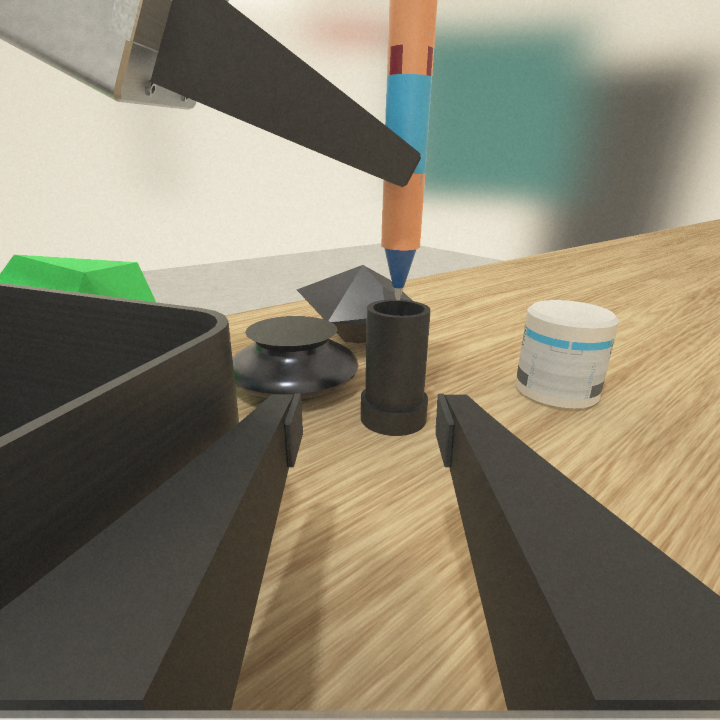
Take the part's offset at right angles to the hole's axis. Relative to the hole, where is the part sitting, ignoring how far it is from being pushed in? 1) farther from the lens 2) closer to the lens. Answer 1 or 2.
1
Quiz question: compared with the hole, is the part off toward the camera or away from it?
Away from it
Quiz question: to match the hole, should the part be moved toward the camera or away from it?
Toward it
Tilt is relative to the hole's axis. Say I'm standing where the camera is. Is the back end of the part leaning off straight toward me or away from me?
Toward
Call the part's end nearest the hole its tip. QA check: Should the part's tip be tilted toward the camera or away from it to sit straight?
The tip should be tilted 2° toward the camera.
